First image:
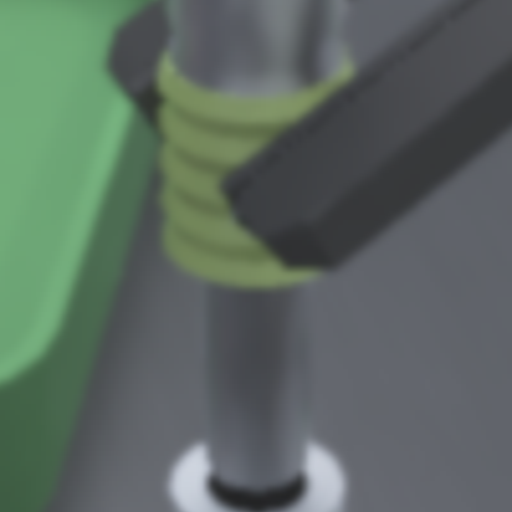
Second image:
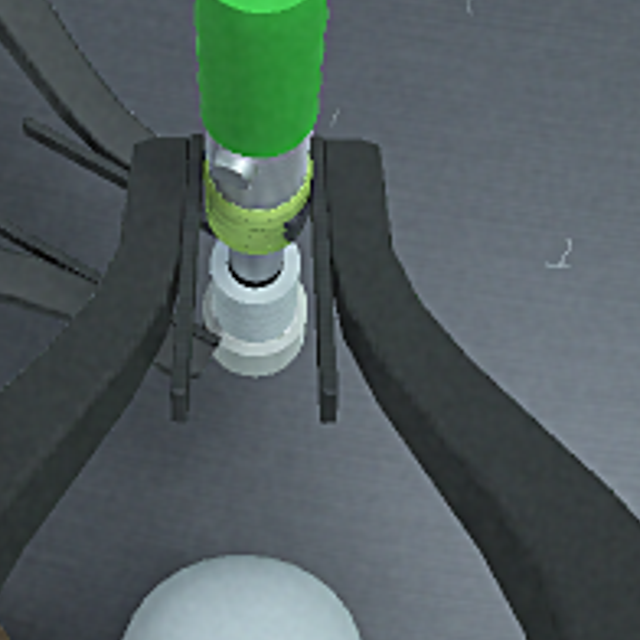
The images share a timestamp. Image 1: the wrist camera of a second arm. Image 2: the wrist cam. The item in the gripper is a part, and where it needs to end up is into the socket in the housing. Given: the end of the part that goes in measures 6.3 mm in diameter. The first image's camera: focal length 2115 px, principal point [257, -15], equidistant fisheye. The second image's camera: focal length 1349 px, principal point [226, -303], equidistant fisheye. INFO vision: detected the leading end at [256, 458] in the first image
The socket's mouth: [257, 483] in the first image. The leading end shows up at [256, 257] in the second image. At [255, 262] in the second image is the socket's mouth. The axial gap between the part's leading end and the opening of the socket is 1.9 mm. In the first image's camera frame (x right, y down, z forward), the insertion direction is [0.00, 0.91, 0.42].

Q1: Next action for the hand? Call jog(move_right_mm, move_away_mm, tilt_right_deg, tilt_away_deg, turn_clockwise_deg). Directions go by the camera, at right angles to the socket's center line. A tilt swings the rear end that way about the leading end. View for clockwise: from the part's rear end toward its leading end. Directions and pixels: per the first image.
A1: jog(0.0, -0.1, 0, 0, 0)
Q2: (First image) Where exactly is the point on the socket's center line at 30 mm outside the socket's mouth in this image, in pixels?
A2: [257, 50]
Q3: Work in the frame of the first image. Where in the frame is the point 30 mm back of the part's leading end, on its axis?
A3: [256, 17]
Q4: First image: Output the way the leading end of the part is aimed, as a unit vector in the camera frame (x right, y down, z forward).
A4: [0.00, 0.91, 0.42]
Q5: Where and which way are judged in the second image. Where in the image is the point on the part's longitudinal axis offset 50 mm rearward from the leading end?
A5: [259, 61]
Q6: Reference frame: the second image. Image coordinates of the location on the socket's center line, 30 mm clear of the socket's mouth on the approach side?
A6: [256, 163]
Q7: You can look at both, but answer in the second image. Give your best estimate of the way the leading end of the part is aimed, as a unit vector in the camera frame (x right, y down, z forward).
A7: [0.01, 0.68, 0.73]
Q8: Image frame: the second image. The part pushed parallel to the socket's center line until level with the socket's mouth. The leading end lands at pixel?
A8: [256, 262]
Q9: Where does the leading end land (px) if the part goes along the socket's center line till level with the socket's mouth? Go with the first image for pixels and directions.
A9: [256, 482]
